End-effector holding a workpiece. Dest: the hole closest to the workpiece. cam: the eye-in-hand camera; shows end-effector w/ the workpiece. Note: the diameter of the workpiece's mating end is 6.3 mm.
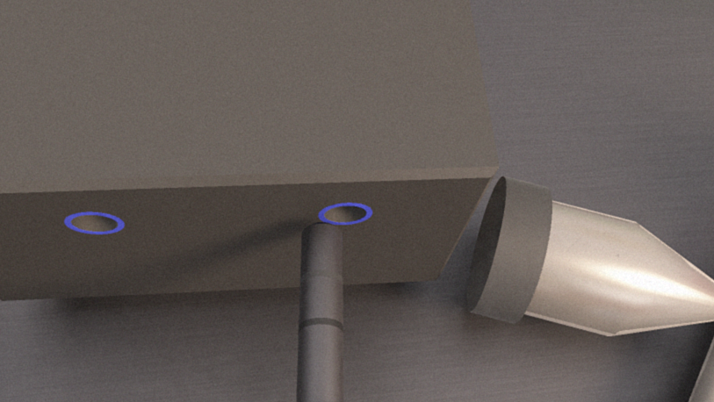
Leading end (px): [321, 229]
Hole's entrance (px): [345, 214]
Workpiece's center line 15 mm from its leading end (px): [321, 317]
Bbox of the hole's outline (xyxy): [324, 205, 366, 222]
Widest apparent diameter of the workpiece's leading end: 28 px
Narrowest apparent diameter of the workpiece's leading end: 15 px
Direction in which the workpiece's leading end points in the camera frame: [-0.03, -0.80, 0.60]
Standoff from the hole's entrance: 2 mm
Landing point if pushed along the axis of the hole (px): [321, 217]
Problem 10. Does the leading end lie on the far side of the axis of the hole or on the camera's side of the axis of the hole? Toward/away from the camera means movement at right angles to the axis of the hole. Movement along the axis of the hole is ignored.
Far side
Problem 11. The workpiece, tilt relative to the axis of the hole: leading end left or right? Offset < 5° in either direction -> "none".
none
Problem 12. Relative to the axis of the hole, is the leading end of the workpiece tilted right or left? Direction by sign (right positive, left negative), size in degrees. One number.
3
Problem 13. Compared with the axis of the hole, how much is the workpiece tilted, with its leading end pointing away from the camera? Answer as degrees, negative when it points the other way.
11
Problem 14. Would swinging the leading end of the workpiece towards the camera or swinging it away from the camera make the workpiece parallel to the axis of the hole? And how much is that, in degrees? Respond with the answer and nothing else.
11° towards
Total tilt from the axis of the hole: 11°
